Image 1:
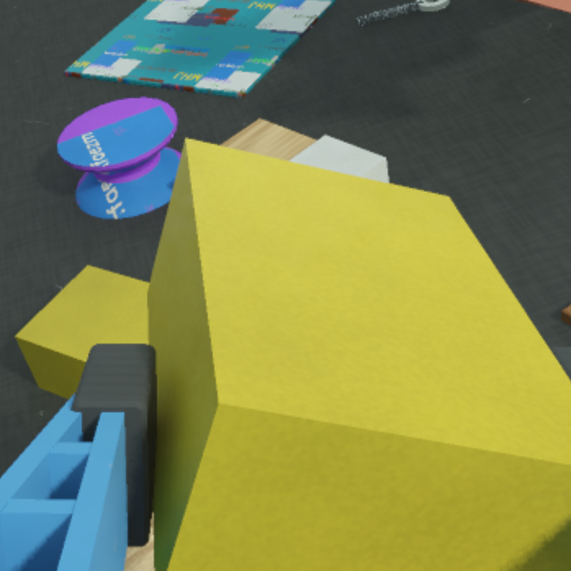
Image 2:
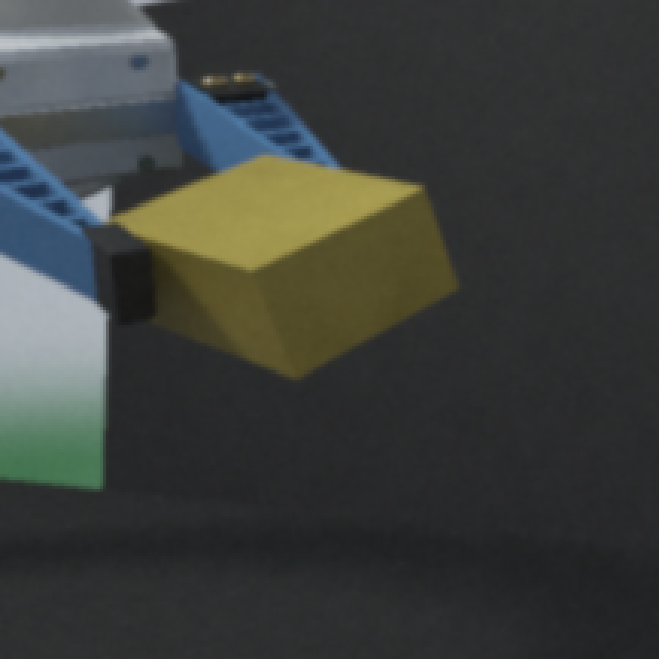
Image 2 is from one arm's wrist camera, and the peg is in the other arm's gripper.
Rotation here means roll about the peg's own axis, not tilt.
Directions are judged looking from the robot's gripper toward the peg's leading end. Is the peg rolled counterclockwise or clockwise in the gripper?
clockwise
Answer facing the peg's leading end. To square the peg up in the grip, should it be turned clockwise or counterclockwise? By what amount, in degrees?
14° clockwise
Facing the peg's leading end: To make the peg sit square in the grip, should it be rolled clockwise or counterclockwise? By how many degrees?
14° clockwise
